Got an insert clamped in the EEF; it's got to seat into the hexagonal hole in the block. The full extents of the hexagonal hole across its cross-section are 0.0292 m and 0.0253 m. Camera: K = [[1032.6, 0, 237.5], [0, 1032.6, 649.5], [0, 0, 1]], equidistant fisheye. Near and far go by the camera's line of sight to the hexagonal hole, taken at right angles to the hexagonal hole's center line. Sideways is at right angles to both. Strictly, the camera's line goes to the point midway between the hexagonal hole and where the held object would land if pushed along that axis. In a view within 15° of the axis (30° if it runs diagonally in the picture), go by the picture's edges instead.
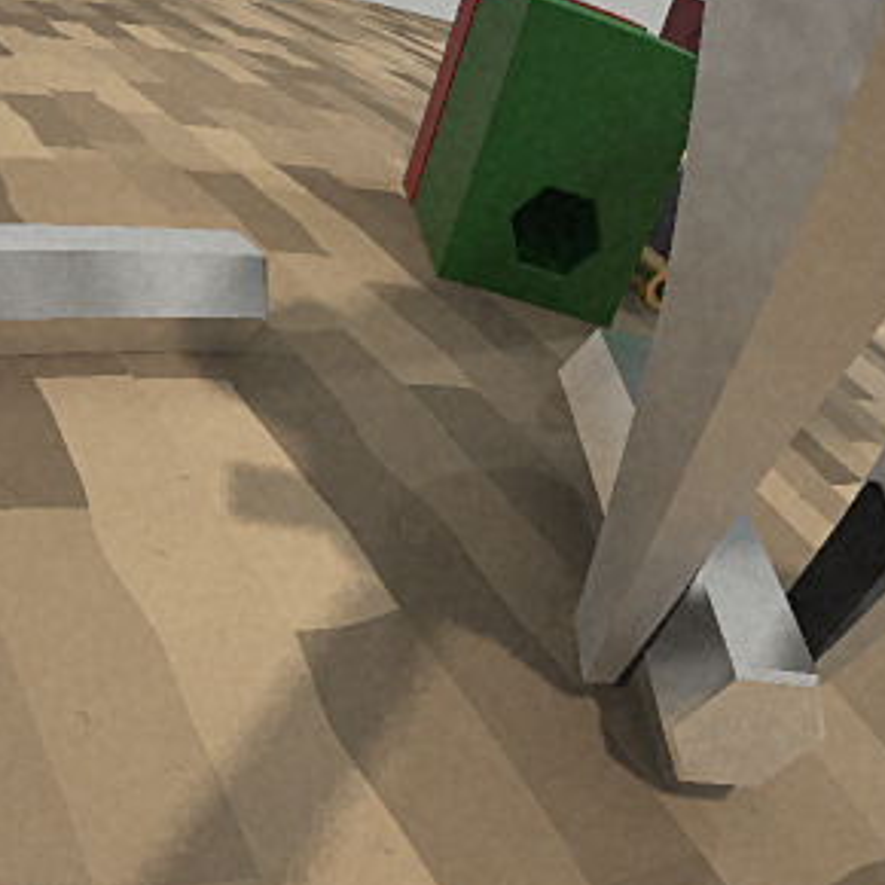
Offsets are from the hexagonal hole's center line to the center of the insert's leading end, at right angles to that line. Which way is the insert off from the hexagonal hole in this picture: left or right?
left
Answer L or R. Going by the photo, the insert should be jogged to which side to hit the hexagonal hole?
R
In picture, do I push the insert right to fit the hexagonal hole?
Yes
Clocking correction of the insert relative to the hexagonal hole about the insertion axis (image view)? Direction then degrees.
CW 11 deg
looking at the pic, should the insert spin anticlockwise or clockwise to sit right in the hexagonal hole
clockwise
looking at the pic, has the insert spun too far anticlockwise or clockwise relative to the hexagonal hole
anticlockwise
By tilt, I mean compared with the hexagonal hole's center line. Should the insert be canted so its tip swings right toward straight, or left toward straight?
Left
